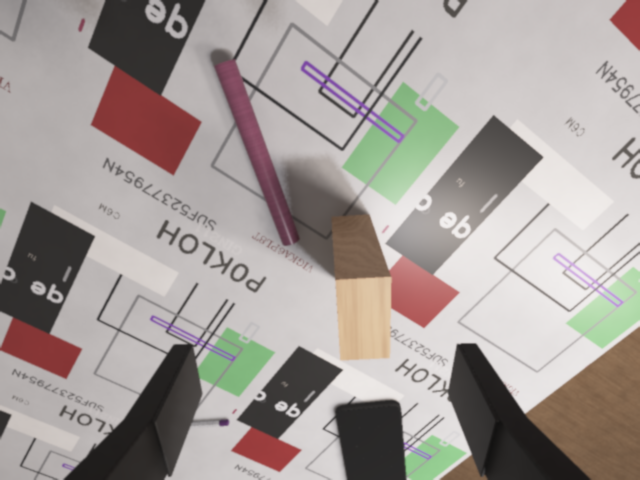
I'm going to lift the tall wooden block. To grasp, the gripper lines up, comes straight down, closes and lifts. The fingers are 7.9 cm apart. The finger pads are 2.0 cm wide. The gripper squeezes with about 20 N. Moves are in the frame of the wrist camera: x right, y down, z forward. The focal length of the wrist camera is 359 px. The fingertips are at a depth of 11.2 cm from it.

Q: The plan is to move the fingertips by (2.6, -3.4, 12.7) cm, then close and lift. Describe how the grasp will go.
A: It's held firmly, and lifts cleanly.

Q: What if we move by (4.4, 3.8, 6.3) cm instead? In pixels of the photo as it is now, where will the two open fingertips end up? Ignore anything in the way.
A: (331, 401) and (494, 401)

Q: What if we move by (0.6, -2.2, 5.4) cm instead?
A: (250, 279) and (420, 278)
